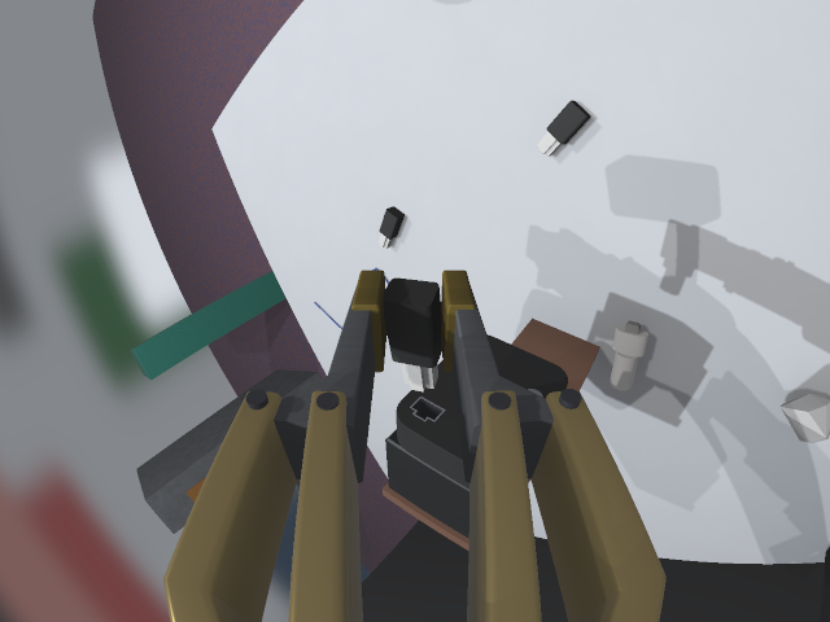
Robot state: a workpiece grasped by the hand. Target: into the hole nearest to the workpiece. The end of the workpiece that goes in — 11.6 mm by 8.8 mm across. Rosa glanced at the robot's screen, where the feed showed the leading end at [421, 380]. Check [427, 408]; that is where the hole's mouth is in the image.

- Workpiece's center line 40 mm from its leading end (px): [410, 298]
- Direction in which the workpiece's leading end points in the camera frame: [0.09, 0.77, 0.64]
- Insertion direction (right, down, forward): [-0.02, 0.82, 0.57]
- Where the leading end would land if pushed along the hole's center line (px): [419, 419]
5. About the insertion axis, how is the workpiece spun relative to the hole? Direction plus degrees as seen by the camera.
CCW 19°
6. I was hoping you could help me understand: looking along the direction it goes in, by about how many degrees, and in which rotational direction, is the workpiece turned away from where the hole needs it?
19° counterclockwise
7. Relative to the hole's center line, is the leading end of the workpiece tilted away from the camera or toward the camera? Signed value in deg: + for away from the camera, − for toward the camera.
5
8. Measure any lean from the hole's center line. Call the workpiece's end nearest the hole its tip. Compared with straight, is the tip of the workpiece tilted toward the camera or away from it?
The tip is tilted 5° away from the camera.
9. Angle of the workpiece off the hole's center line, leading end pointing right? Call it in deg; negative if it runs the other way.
6
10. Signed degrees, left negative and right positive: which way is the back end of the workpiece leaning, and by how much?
-6°
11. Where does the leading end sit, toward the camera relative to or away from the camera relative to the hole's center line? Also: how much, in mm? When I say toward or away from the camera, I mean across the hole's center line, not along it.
Toward, 5.9 mm
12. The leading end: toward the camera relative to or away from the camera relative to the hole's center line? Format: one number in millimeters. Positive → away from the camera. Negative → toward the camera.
-5.9
